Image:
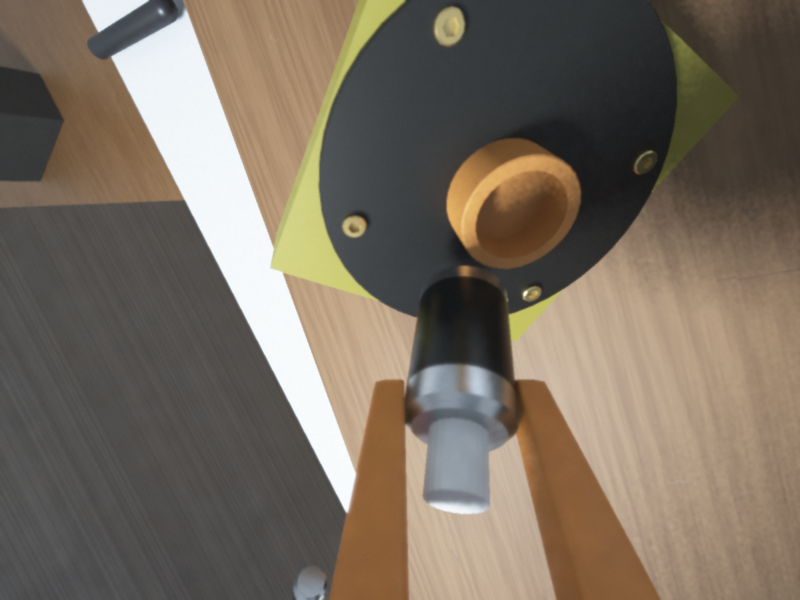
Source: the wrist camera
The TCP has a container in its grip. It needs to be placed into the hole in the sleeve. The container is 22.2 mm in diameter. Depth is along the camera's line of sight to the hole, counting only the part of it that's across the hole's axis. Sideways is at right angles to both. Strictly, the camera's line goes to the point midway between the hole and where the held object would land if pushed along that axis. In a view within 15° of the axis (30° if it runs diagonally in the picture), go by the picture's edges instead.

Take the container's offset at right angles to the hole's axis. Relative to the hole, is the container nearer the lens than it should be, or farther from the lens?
Farther
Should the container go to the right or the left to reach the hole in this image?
The right
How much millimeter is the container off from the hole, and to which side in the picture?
22 mm to the left
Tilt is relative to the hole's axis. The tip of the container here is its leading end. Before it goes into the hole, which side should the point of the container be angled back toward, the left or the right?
It should be angled back toward the left.
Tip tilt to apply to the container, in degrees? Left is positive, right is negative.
+18°
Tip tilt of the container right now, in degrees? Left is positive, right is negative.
-18°
